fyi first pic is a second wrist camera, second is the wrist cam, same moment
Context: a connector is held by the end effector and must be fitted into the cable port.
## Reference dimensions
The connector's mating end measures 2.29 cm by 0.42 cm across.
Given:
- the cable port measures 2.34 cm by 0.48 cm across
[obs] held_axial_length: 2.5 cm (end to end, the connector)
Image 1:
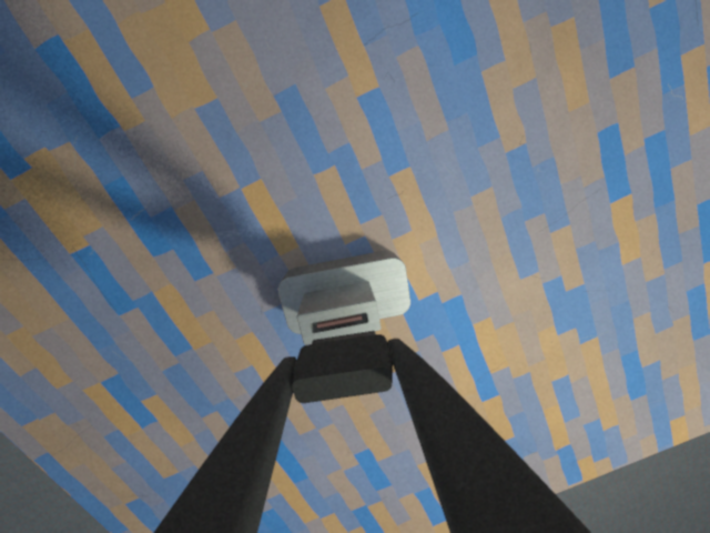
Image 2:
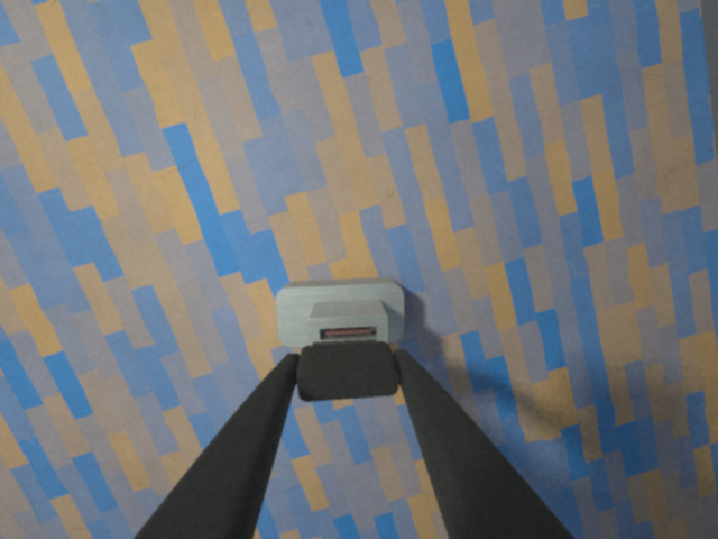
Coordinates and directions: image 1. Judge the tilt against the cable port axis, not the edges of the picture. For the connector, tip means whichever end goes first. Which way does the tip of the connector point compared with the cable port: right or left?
Right
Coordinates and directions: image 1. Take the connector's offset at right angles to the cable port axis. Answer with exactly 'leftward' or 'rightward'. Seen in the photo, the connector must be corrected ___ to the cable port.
leftward
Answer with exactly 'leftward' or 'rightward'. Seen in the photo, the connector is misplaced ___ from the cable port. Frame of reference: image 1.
rightward
